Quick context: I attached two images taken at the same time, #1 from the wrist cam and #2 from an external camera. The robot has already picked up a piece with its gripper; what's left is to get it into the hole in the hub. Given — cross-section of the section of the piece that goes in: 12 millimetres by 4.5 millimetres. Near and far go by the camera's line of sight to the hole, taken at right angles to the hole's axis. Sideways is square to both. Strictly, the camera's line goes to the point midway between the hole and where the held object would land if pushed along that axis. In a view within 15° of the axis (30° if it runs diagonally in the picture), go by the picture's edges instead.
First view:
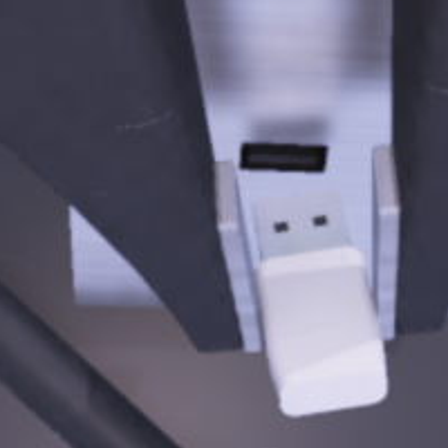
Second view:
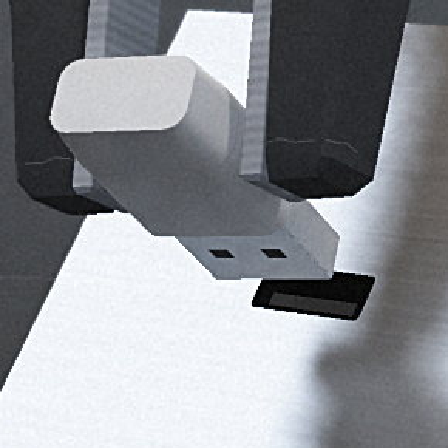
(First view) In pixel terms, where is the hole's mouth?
[283, 157]

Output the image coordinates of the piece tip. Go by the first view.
[295, 204]

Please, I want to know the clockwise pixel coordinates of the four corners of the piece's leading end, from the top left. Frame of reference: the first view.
[251, 200], [338, 186], [339, 209], [254, 222]

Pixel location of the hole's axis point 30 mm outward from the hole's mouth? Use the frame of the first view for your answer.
[295, 305]

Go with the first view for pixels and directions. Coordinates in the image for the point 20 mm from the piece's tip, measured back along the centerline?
[318, 317]

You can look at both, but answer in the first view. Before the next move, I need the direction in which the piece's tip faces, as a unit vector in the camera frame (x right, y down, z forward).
[-0.13, -0.83, 0.54]

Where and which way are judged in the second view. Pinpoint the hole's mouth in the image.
[312, 291]

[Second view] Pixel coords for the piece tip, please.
[277, 258]

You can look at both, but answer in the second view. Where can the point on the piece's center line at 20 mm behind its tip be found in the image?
[184, 159]

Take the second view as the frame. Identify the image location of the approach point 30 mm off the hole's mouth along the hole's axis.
[159, 110]

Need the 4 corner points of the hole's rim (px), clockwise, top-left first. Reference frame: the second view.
[269, 262], [377, 276], [357, 321], [248, 306]

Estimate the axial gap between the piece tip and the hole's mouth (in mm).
8.4

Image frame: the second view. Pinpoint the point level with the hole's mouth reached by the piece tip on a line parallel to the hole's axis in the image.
[318, 306]

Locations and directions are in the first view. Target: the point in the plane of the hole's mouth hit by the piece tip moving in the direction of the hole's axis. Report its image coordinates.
[292, 166]

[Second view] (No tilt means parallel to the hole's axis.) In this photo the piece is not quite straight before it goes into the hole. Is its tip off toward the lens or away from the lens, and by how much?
Away from the lens, 8°

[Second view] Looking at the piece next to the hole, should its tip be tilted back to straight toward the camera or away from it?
Its tip should be tilted back toward the camera.

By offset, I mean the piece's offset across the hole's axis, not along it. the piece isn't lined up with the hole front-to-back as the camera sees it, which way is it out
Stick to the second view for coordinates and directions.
forward, toward the camera

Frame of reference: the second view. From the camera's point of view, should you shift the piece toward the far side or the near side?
The far side

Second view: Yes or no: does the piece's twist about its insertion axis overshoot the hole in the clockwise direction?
No

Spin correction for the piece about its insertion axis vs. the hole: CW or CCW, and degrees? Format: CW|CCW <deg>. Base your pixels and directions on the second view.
CW 10

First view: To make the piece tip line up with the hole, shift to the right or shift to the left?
Left

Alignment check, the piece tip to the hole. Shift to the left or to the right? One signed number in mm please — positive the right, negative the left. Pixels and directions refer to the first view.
-1.1
